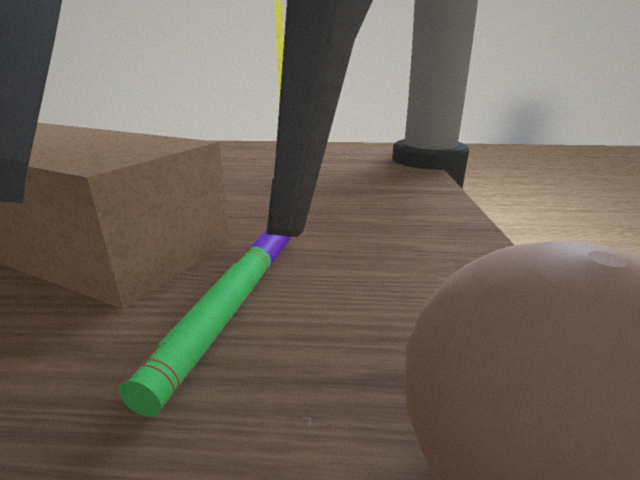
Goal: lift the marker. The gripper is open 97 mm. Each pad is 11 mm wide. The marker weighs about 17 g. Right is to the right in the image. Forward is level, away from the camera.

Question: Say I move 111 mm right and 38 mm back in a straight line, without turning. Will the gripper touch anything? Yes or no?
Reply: Yes
